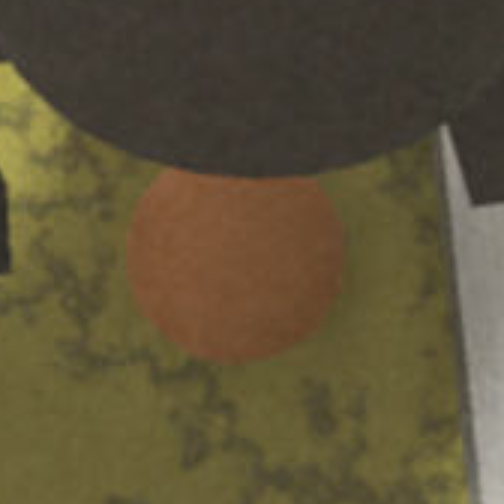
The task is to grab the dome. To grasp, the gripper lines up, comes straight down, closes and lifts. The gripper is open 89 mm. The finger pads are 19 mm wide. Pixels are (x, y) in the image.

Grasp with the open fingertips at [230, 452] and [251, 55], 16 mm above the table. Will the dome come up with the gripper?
No
